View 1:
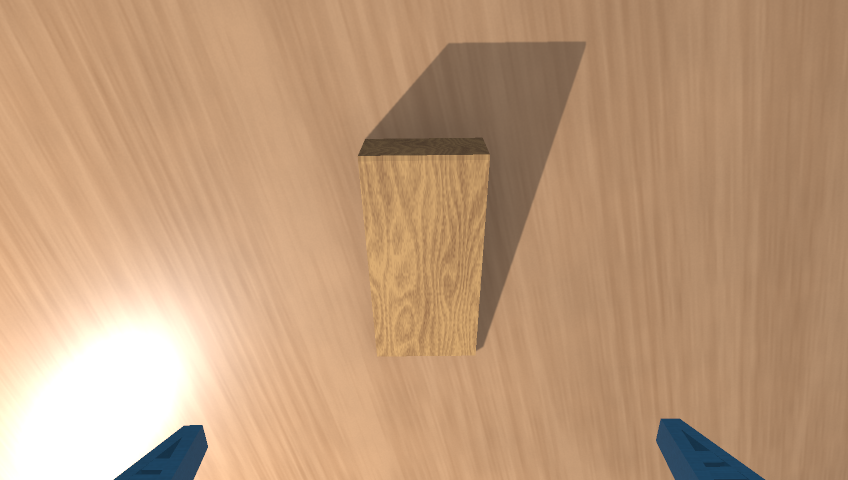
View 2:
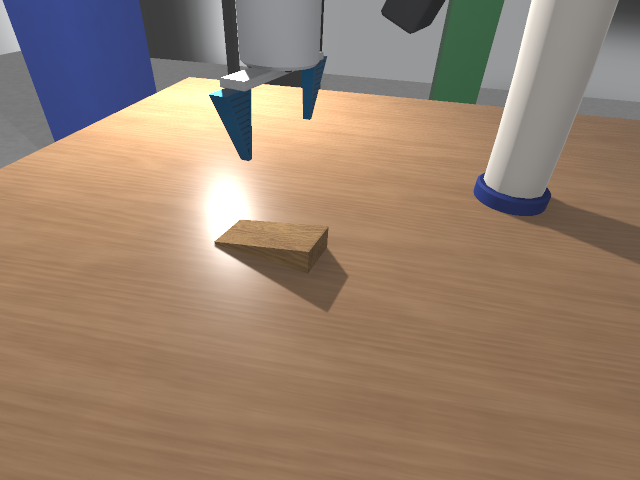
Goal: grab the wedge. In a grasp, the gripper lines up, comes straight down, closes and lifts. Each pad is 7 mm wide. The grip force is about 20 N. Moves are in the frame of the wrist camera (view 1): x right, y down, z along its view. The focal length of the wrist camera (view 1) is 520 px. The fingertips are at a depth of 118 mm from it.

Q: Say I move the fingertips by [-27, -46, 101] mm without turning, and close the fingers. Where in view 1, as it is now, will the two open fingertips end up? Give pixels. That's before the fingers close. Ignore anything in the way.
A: [242, 237] and [486, 233]

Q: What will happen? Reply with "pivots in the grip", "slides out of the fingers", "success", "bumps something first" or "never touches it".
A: success
